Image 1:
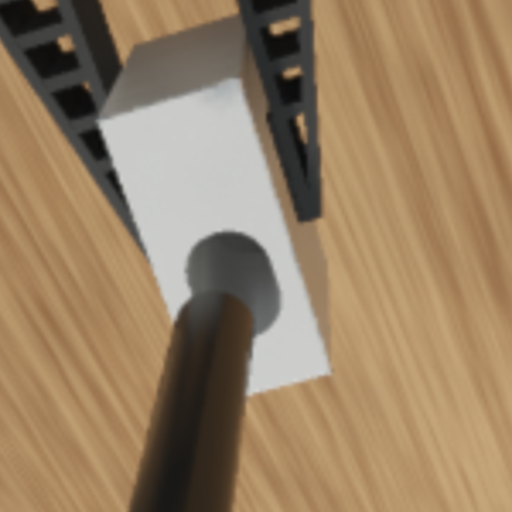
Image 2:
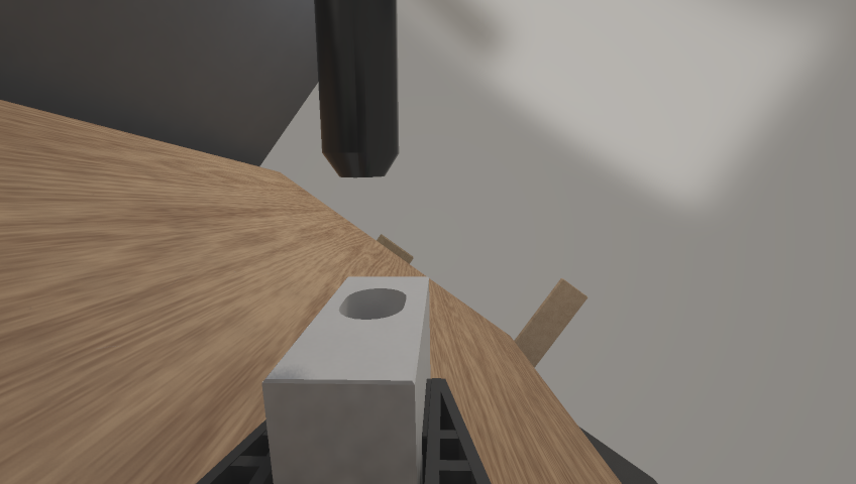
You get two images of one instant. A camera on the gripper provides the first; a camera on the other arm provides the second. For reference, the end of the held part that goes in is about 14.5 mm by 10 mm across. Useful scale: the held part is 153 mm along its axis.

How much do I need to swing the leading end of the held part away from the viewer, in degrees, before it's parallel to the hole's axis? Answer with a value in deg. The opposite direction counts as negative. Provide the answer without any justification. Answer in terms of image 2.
0
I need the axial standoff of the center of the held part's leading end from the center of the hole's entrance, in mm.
25 mm
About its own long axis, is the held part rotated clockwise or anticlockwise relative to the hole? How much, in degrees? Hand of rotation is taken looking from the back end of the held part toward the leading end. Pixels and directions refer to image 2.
Clockwise, 32°
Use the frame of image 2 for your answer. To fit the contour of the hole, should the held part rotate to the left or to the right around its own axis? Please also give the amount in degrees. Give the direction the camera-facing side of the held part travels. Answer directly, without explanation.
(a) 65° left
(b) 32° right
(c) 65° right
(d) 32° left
b
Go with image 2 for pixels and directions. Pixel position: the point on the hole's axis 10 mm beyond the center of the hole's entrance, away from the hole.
[371, 254]
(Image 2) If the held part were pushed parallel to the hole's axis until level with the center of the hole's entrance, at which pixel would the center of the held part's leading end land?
[369, 311]
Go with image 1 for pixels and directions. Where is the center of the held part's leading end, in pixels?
[213, 330]
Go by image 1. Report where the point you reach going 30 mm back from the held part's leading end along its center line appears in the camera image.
[191, 449]
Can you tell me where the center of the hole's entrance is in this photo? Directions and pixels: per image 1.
[233, 286]
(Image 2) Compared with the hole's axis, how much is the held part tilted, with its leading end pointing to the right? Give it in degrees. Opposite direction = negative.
-1
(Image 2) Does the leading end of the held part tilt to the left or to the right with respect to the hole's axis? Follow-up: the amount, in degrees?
Left, 1°
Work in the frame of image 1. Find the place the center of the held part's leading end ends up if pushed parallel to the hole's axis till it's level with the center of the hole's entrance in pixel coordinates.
[224, 256]
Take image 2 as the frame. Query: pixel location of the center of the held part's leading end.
[362, 176]
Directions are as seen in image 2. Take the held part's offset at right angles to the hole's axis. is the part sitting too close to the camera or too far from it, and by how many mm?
too close to the camera, 5 mm
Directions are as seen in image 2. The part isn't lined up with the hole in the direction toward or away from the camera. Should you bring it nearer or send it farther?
Farther
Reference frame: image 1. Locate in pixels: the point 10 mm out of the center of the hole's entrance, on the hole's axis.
[230, 314]
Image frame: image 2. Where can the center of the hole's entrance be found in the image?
[374, 302]
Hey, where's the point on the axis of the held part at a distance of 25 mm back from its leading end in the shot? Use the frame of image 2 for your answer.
[357, 20]
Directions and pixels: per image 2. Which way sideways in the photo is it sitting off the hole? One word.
left
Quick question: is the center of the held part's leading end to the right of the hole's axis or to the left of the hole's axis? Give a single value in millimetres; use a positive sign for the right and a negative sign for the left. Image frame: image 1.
-2
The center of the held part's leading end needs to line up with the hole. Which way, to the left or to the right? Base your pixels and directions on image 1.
Right
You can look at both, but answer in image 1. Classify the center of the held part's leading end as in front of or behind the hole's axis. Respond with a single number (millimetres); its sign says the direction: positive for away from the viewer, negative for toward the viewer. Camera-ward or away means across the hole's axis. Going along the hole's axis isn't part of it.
-4
